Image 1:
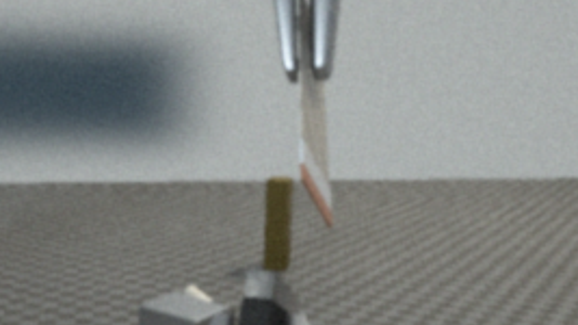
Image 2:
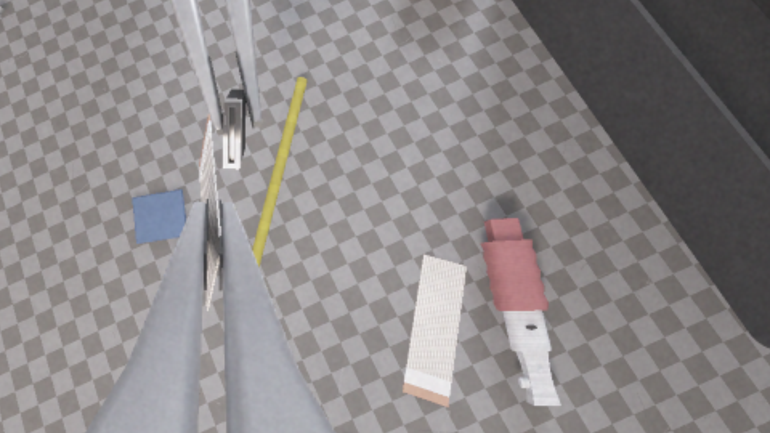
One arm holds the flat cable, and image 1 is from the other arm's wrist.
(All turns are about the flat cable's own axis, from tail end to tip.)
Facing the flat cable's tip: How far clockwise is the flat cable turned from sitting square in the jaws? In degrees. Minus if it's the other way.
-9.0
